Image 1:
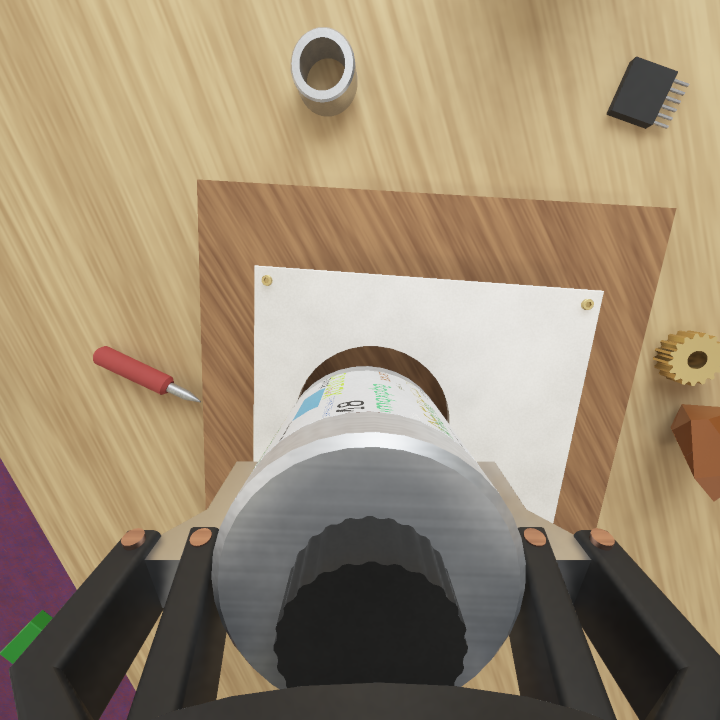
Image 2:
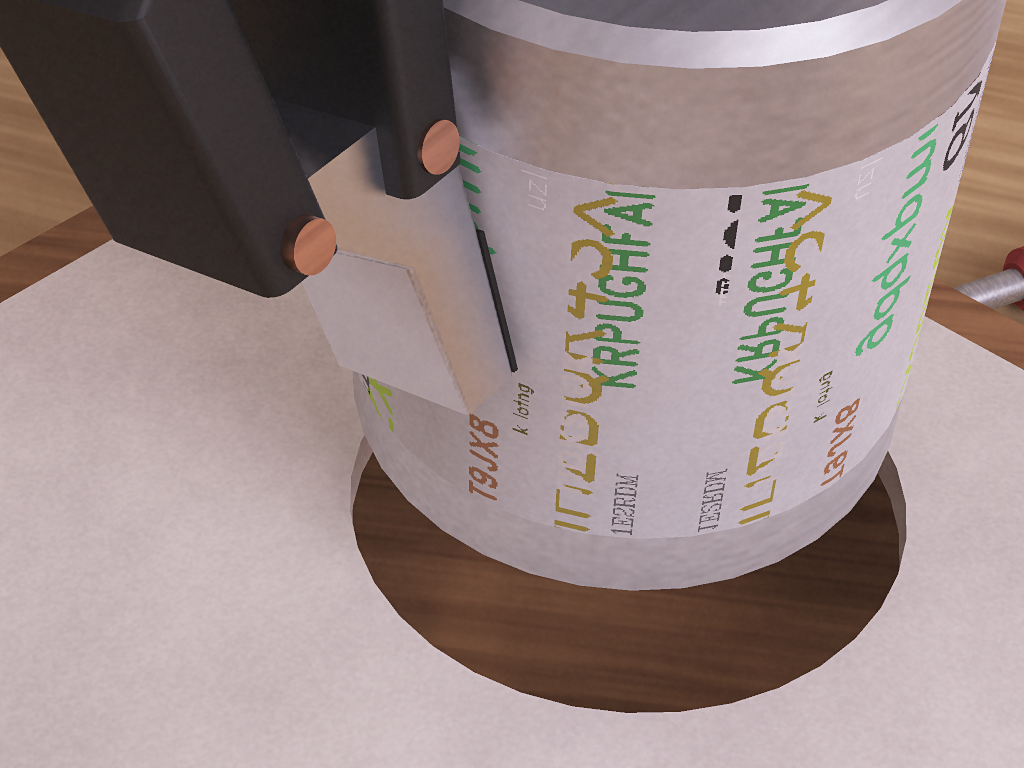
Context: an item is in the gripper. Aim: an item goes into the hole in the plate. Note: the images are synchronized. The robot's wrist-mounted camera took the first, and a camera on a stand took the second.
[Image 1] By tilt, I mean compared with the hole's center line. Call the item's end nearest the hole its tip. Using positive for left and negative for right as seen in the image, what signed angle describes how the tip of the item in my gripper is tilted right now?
4°
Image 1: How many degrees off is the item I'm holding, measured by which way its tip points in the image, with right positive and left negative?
-4°
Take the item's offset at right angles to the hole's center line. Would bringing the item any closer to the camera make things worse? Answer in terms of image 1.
No
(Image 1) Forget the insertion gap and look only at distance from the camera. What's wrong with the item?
Too far from the camera.
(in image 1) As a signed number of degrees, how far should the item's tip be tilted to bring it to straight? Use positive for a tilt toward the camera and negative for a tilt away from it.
+4°
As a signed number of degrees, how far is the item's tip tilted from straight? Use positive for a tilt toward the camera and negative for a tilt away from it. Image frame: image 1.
-4°
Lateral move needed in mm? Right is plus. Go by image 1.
1.8 mm
